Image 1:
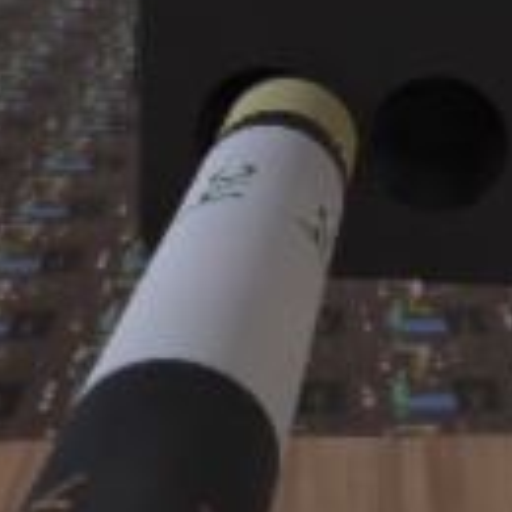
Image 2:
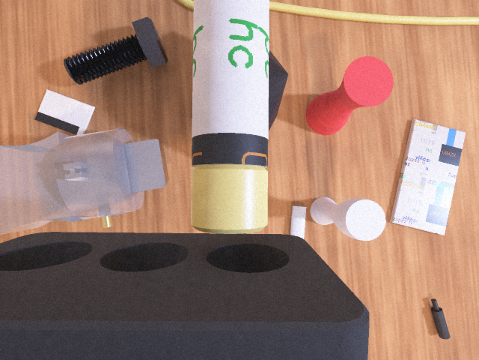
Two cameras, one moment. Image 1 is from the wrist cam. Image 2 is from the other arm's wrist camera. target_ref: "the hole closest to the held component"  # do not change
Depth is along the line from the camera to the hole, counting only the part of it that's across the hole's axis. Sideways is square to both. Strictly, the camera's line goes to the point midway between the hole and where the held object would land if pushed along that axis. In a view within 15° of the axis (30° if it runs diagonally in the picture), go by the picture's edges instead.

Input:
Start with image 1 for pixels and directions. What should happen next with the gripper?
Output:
Swing the held component's tail end 2 degrees to the left and 4 degrees toward the viewer, pivoting on its leading end. Shift the held component 3.1 mm to the left and 3.6 mm away from the viewer. Then slide it straight in.
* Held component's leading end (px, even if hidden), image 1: (291,138)
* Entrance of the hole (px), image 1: (266,137)
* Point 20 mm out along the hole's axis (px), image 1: (244,177)
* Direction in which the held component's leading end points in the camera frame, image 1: [0.00, -0.29, 0.96]
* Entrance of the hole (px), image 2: (247,255)
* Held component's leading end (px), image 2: (229,227)
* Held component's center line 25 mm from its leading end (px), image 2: (230,120)
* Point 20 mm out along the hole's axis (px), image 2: (248,172)
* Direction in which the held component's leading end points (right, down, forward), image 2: [-0.01, 1.00, -0.02]
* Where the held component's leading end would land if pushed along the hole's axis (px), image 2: (228,258)
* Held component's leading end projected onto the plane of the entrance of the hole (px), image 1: (298,125)
